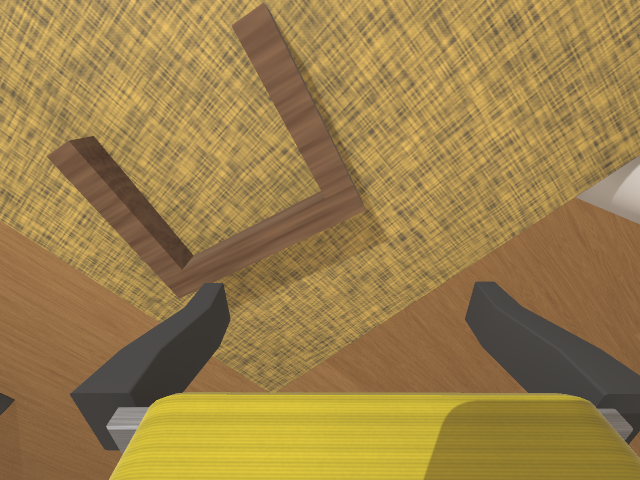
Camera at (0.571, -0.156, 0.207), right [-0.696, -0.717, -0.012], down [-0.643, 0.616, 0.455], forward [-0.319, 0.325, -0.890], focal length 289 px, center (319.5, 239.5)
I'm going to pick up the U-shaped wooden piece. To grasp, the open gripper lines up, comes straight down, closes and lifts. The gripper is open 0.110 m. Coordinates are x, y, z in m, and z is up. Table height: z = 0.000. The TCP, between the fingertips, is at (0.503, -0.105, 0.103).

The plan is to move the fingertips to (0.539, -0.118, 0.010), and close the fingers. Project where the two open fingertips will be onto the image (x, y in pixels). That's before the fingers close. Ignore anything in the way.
(237, 174) and (398, 172)

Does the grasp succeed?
Yes

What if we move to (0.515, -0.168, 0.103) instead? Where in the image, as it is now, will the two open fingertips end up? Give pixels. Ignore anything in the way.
(305, 191) and (605, 188)

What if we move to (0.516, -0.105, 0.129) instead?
(177, 328) and (483, 327)

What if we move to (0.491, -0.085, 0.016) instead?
(257, 251) and (403, 251)

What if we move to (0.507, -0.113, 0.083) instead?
(241, 264) and (461, 262)

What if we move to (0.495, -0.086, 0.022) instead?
(253, 251) and (403, 250)

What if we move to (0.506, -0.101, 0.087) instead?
(226, 283) and (445, 282)

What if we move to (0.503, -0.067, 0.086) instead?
(194, 319) and (394, 319)

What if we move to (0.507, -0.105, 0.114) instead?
(210, 313) and (476, 312)
